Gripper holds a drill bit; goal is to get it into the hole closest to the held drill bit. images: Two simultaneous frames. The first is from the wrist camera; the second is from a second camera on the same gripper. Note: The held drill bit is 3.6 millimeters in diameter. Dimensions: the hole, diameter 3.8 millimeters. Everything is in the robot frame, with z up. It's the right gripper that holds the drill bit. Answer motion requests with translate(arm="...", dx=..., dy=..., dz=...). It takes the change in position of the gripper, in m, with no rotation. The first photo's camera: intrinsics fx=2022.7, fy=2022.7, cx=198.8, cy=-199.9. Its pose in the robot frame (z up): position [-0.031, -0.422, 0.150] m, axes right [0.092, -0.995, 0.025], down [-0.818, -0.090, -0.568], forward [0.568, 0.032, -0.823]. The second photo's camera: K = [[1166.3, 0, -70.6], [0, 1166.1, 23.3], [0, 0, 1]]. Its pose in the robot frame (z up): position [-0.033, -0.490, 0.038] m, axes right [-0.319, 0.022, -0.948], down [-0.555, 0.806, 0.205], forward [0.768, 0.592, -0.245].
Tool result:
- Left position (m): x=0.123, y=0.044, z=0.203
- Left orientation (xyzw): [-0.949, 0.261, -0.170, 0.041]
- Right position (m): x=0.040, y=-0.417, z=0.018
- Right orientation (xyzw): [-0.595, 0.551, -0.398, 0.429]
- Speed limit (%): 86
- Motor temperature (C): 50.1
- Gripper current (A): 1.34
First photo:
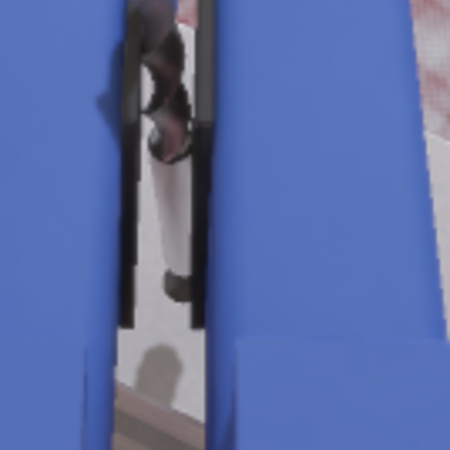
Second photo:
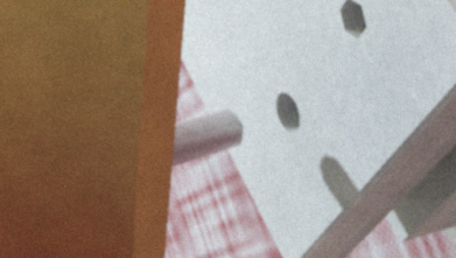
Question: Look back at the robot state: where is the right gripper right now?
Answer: x=0.040, y=-0.417, z=0.018
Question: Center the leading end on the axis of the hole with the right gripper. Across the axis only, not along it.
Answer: translate(arm="right", dx=0.000, dy=0.000, dz=0.000)
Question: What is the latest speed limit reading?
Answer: 86%
